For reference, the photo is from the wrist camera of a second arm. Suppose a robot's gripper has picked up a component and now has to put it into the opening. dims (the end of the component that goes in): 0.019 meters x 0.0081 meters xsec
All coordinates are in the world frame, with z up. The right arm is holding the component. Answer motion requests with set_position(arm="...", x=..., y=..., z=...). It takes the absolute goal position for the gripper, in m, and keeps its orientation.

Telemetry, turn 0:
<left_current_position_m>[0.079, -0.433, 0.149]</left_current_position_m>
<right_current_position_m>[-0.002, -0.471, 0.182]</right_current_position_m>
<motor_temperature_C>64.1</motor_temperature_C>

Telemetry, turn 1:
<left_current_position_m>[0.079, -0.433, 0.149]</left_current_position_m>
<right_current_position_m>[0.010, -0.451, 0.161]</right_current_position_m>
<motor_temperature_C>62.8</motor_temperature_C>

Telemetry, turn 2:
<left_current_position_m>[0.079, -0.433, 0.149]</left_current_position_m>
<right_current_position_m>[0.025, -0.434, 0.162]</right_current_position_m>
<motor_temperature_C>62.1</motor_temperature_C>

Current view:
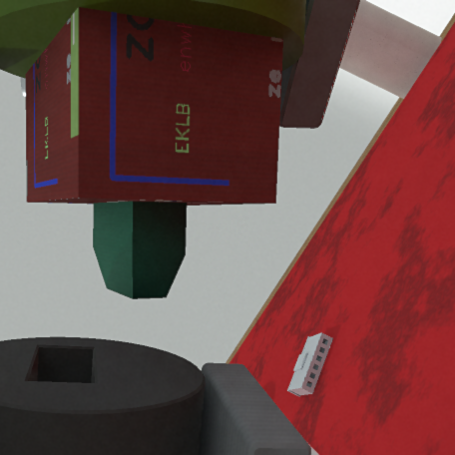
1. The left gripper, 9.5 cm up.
set_position(arm="left", x=0.079, y=-0.433, z=0.244)
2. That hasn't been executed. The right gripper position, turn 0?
[-0.002, -0.471, 0.182]
